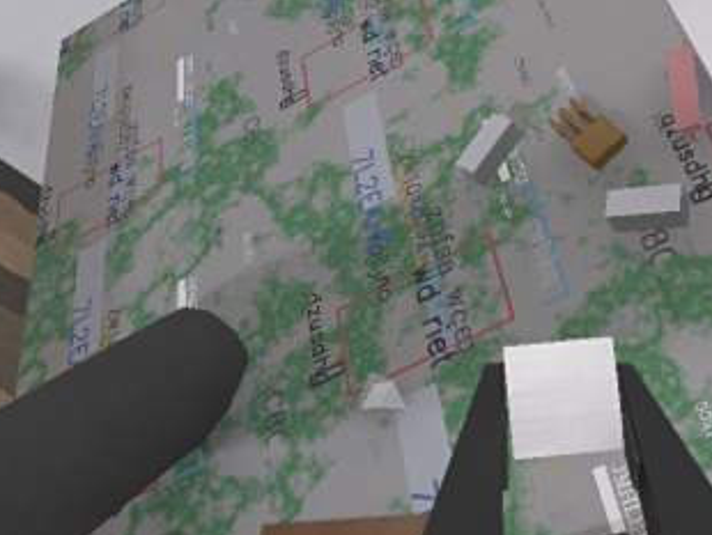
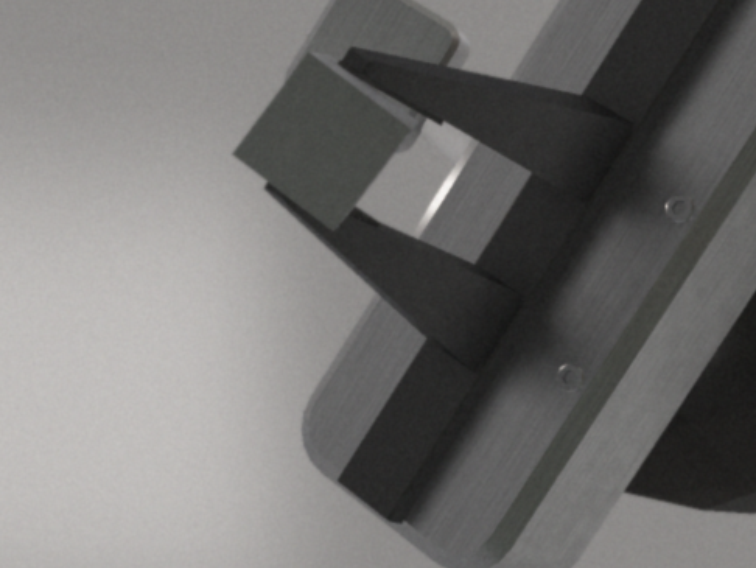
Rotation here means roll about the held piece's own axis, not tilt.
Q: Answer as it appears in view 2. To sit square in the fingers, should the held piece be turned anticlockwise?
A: yes
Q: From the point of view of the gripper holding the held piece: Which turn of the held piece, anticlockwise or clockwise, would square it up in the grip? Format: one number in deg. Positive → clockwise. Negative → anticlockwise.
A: +5
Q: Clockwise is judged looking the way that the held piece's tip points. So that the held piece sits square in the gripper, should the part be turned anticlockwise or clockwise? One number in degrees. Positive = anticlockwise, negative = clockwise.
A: -5
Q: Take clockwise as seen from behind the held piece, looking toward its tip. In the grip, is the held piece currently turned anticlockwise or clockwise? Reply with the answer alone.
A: anticlockwise
